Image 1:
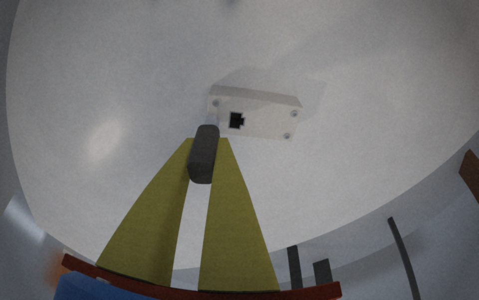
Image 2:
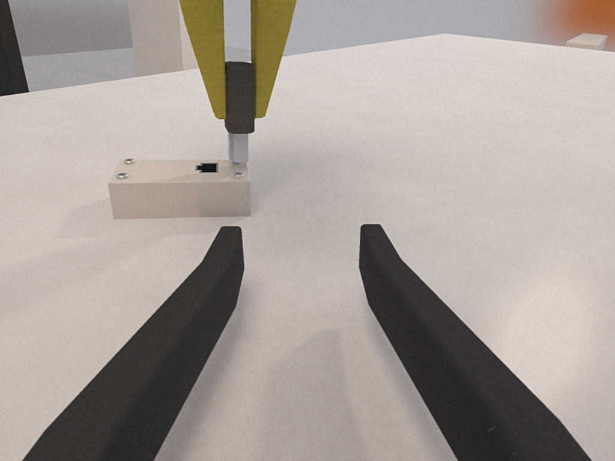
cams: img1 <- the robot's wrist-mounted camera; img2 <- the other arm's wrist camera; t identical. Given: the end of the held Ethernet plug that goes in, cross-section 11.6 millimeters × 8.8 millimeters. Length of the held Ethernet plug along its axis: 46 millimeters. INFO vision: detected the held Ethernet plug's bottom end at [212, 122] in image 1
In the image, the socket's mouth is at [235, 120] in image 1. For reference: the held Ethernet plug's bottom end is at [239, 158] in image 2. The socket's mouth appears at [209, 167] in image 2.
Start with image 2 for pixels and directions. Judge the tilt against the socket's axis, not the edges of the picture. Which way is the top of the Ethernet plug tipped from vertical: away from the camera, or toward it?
away
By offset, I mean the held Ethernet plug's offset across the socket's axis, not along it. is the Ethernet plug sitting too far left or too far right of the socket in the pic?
too far right
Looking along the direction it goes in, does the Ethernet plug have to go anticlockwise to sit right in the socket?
No
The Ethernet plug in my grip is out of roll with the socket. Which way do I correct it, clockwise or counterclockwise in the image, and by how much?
Clockwise, by 7.6°.
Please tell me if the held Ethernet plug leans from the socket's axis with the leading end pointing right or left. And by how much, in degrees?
Left, 0.2°
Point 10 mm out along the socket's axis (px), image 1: [234, 128]
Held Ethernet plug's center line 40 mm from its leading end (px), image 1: [202, 165]
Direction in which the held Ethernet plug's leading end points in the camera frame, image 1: [0.01, -0.66, 0.75]
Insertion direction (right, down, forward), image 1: [0.01, -0.64, 0.77]
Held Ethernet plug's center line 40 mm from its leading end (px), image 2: [238, 76]
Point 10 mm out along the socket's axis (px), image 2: [208, 148]
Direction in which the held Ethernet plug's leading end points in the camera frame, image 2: [-0.06, 0.89, 0.45]
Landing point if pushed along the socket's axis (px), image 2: [239, 167]
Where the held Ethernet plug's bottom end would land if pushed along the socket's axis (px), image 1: [213, 119]
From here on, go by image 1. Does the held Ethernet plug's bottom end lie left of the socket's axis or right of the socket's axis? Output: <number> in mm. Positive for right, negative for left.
-15.4
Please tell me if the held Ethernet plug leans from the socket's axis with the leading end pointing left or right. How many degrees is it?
Right, 0.2°
